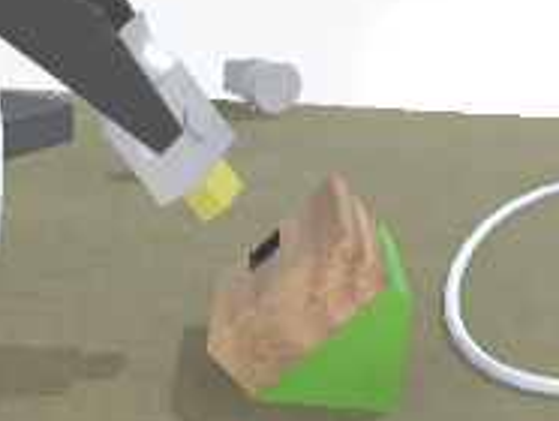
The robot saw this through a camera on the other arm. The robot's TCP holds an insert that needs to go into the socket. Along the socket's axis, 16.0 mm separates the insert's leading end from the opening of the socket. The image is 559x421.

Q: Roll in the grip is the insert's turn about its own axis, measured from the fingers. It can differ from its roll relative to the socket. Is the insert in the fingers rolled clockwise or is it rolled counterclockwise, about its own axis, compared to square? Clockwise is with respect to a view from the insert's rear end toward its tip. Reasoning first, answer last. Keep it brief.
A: Across its tip, its midline runs from (214, 210) to (233, 197)
Square in the fingers, that would run from (212, 212) to (234, 195)
So it's rolled about 23° clockwise
So: clockwise
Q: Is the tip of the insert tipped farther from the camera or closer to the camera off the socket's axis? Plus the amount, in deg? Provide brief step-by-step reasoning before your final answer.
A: If it were straight, the insert would be seen about 81° from end-on
It's seen about 80° from end-on
Its rear end leans 81 - 80 = 1° closer to the camera, so its tip points farther from the camera
So: farther, 1°
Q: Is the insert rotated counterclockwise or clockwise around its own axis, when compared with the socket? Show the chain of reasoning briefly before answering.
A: Across its tip, its midline runs from (214, 210) to (233, 197)
Matched to the socket, that would run from (212, 212) to (234, 195)
So it's rolled about 23° clockwise
So: clockwise
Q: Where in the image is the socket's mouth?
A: (264, 250)
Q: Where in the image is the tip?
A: (223, 204)
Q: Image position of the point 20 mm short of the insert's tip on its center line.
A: (177, 142)
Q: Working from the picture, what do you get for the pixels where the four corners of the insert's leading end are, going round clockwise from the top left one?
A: (222, 198), (242, 186), (225, 209), (205, 222)
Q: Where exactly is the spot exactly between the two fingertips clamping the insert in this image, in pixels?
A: (177, 129)
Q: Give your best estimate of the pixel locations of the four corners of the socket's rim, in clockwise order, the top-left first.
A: (252, 253), (277, 231), (277, 248), (250, 271)
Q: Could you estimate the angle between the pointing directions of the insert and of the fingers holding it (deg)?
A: 5°
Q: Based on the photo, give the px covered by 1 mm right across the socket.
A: 3.9
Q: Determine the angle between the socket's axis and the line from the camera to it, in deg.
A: 77°
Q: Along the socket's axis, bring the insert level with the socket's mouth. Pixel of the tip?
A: (263, 247)
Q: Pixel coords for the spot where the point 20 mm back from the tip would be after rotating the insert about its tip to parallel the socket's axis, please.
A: (171, 147)
